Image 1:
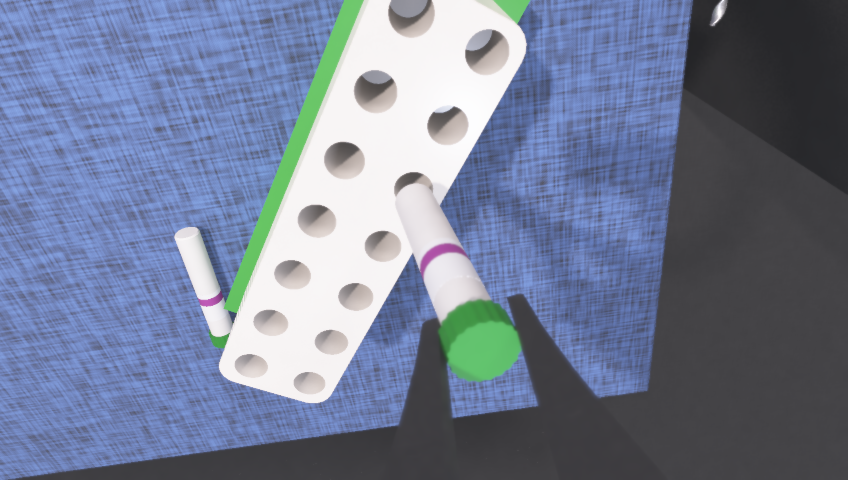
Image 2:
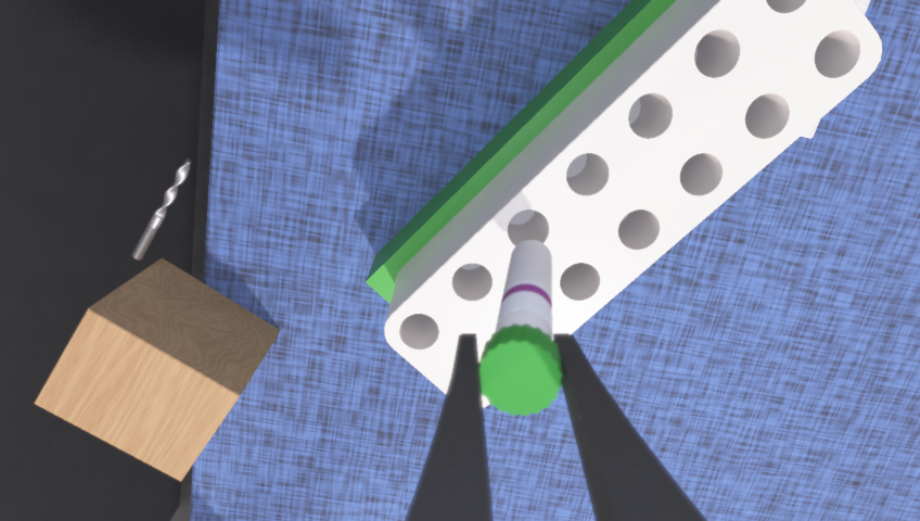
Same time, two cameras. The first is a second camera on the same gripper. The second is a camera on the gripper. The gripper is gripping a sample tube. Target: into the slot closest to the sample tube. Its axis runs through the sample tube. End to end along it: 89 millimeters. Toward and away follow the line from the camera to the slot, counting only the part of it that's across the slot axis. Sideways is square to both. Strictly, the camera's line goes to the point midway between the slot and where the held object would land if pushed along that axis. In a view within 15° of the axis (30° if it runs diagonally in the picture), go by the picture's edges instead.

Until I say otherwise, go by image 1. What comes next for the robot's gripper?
Tilt the sample tube's tail end 9° left and 2° to the far side, pivoting on its leading end. Move the sample tube 5.5 mm to the far side. Then push it straight in.
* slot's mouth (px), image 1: [413, 189]
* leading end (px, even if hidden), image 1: [414, 200]
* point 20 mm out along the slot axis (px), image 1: [415, 213]
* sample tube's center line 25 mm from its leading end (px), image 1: [428, 231]
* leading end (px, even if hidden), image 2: [531, 259]
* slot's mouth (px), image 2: [528, 230]
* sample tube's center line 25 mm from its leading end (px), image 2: [528, 282]
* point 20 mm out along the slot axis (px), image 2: [535, 244]
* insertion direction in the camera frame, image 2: [-0.02, -0.32, 0.95]
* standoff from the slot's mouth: 20.2 mm
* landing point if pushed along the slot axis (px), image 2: [524, 243]
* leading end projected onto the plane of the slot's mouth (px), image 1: [412, 177]
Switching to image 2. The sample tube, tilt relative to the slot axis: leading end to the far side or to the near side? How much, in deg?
4° to the far side
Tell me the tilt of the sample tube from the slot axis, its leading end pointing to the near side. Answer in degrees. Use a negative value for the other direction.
-4
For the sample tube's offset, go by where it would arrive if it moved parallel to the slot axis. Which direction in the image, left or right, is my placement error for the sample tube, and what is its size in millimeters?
Left, 3.4 mm
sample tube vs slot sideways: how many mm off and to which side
3.4 mm, left
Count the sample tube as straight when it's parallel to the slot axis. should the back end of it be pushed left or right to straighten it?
right
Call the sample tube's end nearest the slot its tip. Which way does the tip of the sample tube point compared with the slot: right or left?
Right
